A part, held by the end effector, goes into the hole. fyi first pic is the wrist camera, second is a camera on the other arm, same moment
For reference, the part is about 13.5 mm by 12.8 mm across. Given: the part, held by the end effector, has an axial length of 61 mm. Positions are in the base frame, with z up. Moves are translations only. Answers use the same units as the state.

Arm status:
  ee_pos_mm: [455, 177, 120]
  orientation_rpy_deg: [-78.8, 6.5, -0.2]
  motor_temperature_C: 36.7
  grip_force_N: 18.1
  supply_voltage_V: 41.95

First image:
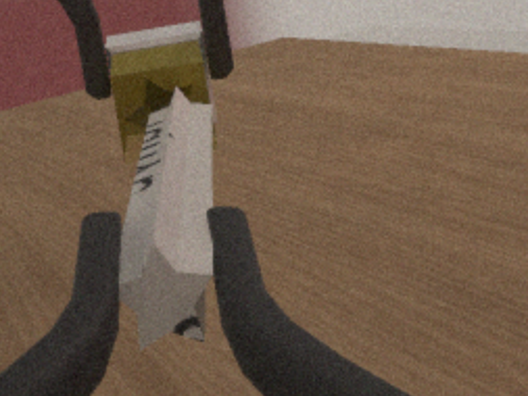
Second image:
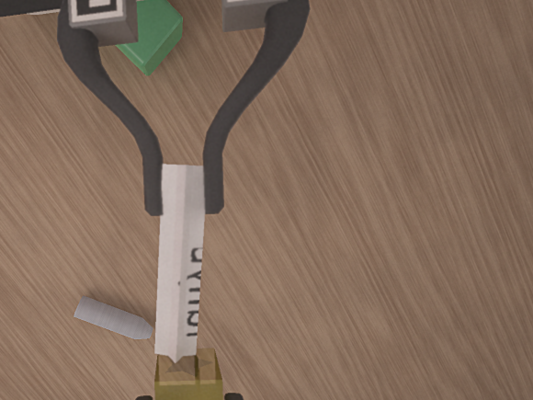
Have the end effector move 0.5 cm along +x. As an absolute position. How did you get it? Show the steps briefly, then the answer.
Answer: Now at [455, 177, 120]
Move by [5, 0, 0]
x: 455 + 5 = 460
y: 177 + 0 = 177
z: 120 + 0 = 120
=> [460, 177, 120]

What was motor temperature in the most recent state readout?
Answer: 36.7 C
